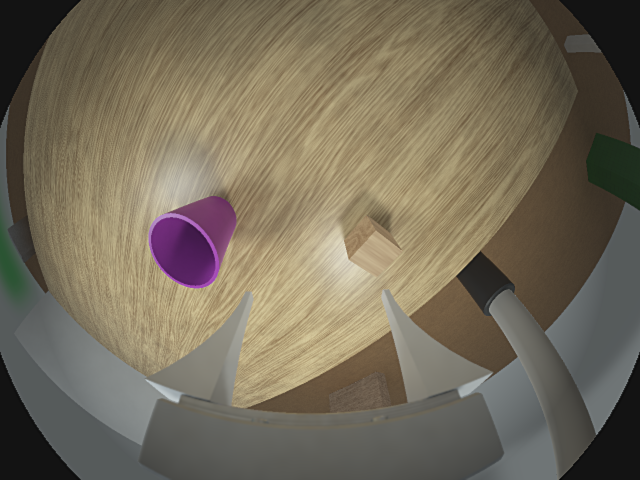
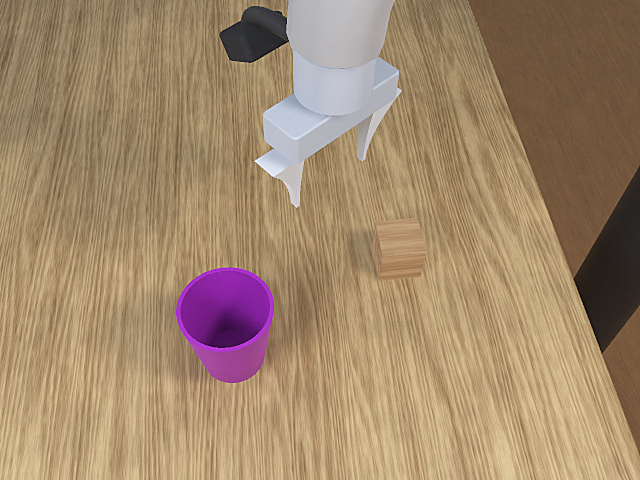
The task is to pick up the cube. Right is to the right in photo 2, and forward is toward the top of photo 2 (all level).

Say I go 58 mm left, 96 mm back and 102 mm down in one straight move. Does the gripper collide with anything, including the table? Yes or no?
Yes
